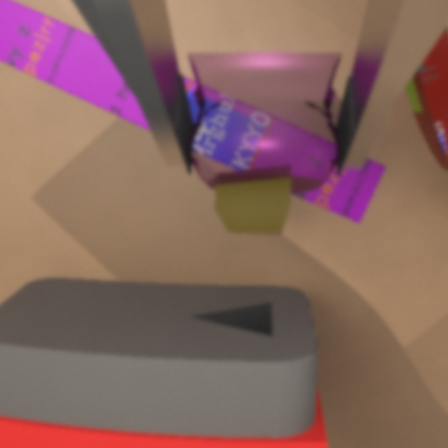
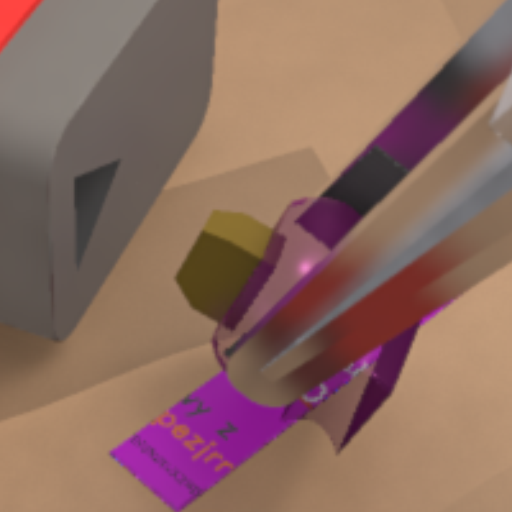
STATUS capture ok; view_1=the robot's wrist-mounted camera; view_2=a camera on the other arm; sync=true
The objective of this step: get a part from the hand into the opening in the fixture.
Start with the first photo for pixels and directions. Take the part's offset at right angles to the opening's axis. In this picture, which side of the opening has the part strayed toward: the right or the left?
It has strayed toward the right.

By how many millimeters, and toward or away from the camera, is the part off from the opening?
4 mm toward the camera.

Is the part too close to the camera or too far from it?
Too close

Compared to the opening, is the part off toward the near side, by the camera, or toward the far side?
Toward the near side, 4 mm.

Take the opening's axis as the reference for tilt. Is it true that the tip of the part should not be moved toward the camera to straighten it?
Yes

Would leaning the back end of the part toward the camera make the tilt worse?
No
